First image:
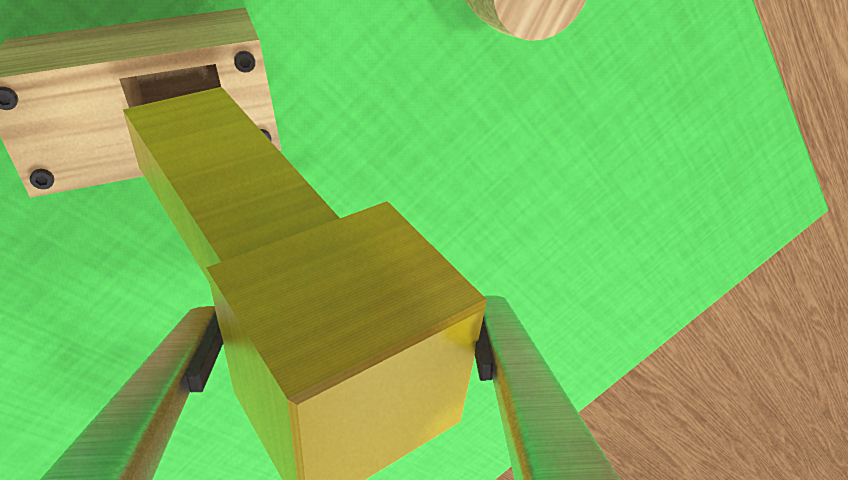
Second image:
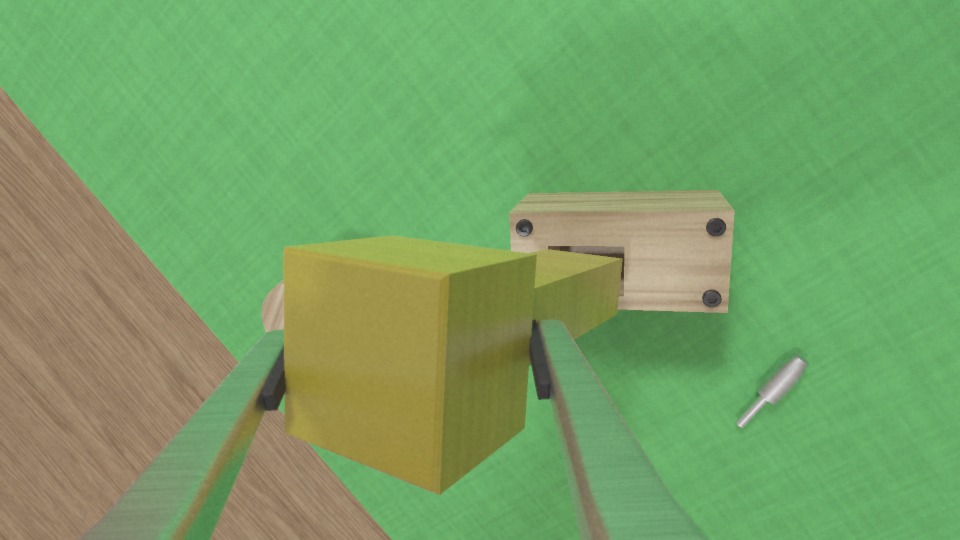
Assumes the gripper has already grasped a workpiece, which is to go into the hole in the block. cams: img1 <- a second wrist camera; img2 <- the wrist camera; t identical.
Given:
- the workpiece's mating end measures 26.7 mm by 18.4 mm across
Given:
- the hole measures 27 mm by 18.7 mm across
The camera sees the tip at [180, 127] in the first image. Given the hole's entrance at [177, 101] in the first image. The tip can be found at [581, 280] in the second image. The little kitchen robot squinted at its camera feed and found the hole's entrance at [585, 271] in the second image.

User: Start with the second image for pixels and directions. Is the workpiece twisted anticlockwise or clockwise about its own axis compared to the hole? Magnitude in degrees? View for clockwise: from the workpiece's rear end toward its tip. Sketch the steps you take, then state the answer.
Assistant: Across its tip, its midline runs from [578, 307] to [583, 253]
Matched to the hole, that would run from [580, 307] to [581, 253]
So it's rolled about 3° clockwise
=> 3° clockwise
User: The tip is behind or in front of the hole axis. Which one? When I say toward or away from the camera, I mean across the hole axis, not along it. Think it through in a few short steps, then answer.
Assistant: The second image: tip at [581, 280], hole at [585, 271]
The first image: tip at [180, 127], hole at [177, 101]
Let g be the gap along the axis, d the offset away from the second image's camera, and s the offset to the right in the second image
s ≈ -0.7 mm
In the second image it looks 3.6 mm out along the axis: 0.31 g + 0.95 d = 3.6
In the first image it looks 7.0 mm out along the axis: 0.35 g - 0.94 d - 0.03 s = 7.0
Solving: g = 16.1 mm, d = -1.4 mm
=> In front
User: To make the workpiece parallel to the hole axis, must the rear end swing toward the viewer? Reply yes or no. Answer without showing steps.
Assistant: No
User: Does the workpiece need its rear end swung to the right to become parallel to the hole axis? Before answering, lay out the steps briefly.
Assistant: Tip at [581, 280]
50 mm back along its center line: [511, 306]
If it were straight, that would be at [563, 341]
The difference has a component of 60.2 px to the left
At about 3.88 px/mm, that's 60.2 / 3.88 = 15.5 mm
Its rear end leans asin(15.5 / 50) = 18° that way, so its tip points to the right
=> Yes
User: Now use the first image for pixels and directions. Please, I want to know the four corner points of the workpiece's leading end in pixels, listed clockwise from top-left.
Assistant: [122, 109], [221, 86], [230, 142], [139, 167]
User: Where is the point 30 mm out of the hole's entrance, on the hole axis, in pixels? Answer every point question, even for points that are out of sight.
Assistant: [178, 142]
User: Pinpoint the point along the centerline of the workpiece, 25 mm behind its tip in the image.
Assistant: [214, 172]
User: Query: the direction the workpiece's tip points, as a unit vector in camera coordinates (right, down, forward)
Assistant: [-0.57, -0.58, 0.58]
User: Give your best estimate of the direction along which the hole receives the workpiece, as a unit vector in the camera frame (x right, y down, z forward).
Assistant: [-0.32, -0.54, 0.78]
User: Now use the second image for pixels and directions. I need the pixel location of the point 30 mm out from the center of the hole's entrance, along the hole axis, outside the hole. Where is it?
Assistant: [578, 299]
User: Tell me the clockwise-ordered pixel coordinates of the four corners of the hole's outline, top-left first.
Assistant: [548, 245], [624, 246], [623, 296], [549, 294]
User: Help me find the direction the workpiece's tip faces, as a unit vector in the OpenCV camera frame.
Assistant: [0.52, -0.12, 0.85]
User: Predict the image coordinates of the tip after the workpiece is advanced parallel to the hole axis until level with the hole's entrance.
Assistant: [585, 266]
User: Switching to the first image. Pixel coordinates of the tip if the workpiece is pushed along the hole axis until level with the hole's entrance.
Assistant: [179, 106]
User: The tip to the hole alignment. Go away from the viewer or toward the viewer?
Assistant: Toward
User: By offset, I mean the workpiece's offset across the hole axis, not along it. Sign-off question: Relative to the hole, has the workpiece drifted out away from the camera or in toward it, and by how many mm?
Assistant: Out away from the camera, 1.5 mm
